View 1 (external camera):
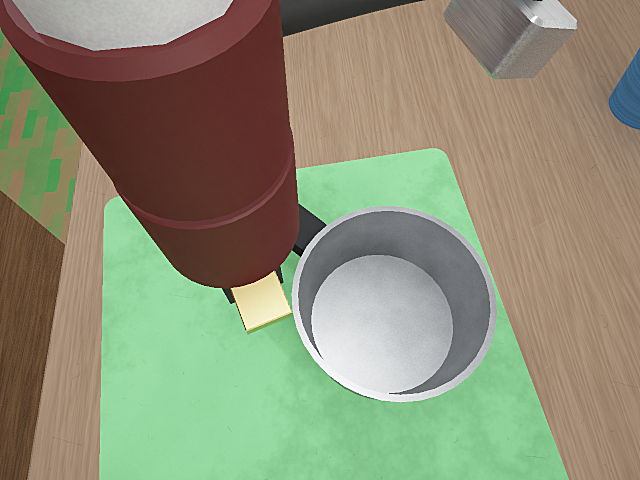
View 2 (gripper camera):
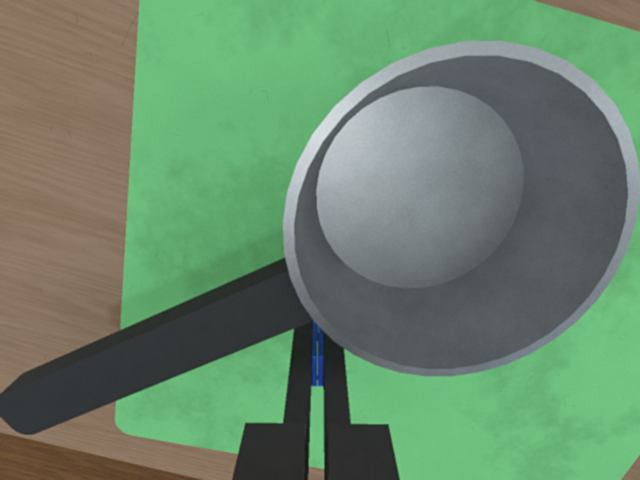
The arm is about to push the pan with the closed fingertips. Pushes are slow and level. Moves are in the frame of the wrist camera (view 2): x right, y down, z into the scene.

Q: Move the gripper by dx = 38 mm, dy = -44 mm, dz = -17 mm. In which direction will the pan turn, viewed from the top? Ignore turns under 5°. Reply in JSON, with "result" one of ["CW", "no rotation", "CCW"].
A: {"result": "CCW"}

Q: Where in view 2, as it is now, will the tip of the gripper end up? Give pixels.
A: (401, 242)
